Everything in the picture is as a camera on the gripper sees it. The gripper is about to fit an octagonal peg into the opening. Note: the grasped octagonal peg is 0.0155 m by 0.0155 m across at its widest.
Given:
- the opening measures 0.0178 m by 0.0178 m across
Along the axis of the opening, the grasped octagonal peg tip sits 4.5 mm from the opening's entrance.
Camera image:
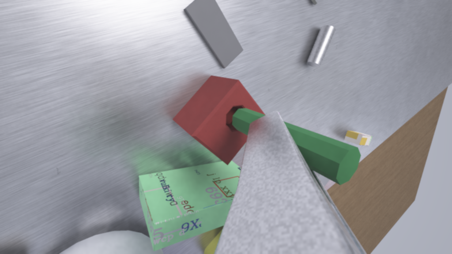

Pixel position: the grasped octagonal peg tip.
(241, 119)

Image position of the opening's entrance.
(237, 118)

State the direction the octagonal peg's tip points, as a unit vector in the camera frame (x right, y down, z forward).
[-0.51, -0.29, 0.81]

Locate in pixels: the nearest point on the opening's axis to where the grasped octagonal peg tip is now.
(240, 120)

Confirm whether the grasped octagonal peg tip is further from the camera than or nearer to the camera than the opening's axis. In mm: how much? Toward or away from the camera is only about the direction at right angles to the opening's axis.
Further, 0.2 mm

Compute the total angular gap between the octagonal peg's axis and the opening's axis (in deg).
0°
